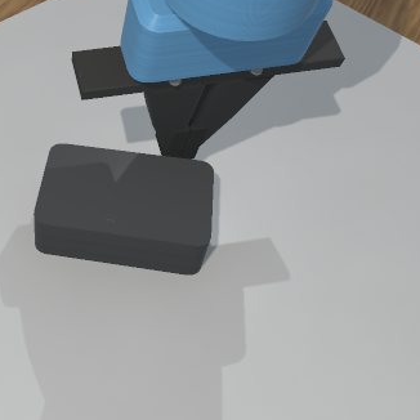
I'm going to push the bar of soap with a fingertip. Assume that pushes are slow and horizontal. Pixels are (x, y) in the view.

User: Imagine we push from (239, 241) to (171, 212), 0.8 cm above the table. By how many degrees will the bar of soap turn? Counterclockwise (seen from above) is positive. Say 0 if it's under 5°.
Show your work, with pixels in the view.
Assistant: In the view, it goes mostly left.
The center of mass is at (123, 207). Projected to the push's height, it's at (122, 212).
The push's line passes above the center of mass.
Pushing left, above the center of mass, turns it counterclockwise.
Answer: 8
